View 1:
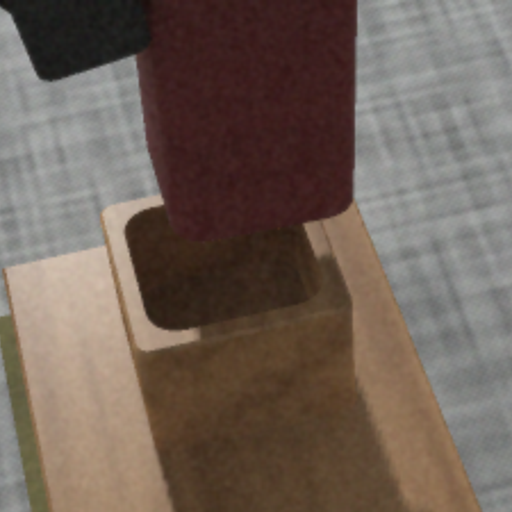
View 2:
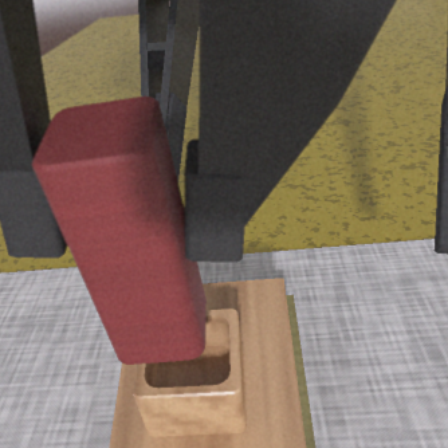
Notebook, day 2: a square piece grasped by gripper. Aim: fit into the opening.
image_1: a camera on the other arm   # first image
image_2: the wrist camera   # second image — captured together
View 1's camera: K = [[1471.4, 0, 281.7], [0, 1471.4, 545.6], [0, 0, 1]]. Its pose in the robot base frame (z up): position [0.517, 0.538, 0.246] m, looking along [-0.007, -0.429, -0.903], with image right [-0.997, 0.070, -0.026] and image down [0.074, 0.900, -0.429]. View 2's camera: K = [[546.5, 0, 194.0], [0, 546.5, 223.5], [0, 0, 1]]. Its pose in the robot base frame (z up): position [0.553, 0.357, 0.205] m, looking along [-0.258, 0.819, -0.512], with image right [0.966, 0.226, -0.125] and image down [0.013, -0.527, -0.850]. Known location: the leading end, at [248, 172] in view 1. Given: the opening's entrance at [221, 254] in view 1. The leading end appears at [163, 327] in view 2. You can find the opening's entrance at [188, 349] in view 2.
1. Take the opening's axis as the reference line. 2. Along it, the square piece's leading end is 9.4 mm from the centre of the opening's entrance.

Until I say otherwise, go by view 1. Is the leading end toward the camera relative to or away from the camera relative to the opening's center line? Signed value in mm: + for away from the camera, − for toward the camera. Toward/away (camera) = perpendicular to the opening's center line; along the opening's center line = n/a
1.4
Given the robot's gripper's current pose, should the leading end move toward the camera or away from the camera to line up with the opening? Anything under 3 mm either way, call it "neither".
neither
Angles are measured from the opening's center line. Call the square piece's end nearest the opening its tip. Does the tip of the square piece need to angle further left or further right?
Further right
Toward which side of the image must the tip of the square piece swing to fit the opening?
Right
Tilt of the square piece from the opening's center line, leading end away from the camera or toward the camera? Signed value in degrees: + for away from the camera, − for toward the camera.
0
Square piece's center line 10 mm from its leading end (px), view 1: [243, 91]
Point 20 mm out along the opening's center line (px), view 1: [200, 101]
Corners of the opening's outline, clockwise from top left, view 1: [118, 214], [286, 177], [330, 296], [151, 337]
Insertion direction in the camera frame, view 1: [0.07, 0.56, 0.82]
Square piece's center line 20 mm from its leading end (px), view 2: [141, 261]
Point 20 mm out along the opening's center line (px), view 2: [174, 289]
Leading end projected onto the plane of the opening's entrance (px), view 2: [170, 353]
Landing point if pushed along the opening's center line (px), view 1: [256, 241]
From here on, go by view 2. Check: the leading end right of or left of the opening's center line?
Left
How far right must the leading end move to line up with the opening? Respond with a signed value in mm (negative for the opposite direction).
4.0
